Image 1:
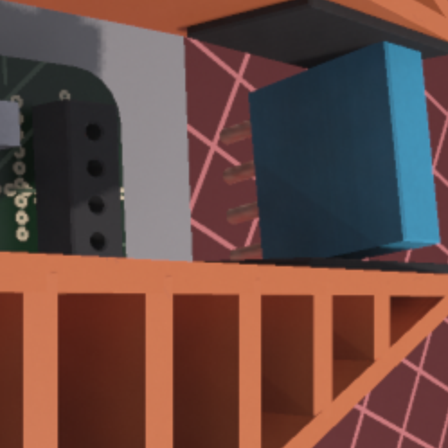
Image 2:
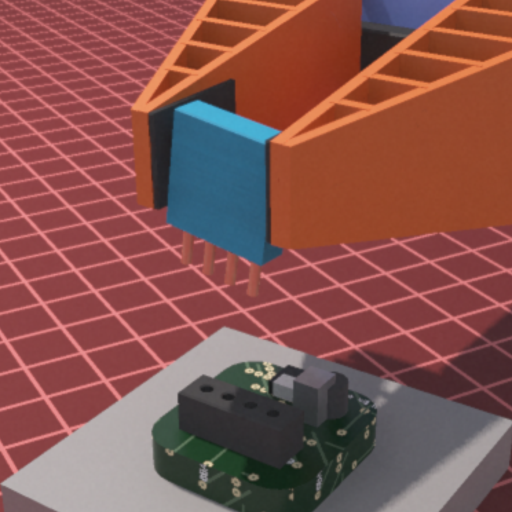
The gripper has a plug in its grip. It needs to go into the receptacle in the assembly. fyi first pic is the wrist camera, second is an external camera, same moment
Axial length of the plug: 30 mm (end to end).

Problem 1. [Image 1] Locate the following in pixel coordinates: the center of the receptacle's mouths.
(96, 186)
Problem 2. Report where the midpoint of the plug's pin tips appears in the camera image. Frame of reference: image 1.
(230, 196)
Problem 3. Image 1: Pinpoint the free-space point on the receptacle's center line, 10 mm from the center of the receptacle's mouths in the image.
(140, 180)
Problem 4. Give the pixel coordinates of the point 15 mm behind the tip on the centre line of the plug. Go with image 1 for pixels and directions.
(315, 171)
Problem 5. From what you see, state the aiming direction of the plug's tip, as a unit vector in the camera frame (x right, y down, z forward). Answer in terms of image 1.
[-0.76, 0.13, 0.64]
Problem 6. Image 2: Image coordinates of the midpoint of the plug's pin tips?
(218, 277)
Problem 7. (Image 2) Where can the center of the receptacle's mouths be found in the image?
(239, 400)
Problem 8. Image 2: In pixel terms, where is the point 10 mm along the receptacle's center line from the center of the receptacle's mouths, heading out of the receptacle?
(239, 354)
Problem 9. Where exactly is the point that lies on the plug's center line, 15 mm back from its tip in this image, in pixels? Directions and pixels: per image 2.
(226, 202)
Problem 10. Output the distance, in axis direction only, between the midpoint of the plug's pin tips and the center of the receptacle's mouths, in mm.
26
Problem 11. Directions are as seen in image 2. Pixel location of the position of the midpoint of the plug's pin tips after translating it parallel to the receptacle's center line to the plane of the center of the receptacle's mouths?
(221, 399)
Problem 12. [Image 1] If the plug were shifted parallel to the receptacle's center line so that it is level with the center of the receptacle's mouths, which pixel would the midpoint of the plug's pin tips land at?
(107, 208)
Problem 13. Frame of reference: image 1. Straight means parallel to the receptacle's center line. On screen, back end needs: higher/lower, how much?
Lower, 7°
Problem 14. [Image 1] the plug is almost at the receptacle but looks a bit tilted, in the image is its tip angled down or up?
its tip is angled down.
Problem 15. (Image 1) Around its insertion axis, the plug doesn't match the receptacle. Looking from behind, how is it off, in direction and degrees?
Clockwise by 3°
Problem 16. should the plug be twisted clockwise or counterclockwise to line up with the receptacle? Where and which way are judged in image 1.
counterclockwise
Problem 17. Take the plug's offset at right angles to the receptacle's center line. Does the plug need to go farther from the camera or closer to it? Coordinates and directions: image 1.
Closer to the camera, by 1 mm.
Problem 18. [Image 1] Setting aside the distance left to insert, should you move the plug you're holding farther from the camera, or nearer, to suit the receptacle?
Nearer
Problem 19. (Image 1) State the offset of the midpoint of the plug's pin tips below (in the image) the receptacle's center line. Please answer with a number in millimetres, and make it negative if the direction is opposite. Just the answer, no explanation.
+3
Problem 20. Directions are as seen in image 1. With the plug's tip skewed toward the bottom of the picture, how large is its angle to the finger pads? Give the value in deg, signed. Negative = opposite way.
+7
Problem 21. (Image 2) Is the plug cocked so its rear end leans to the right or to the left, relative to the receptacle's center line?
Right
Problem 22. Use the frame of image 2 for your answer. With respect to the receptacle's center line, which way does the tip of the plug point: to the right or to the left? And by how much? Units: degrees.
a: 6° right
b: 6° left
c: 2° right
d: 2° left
b
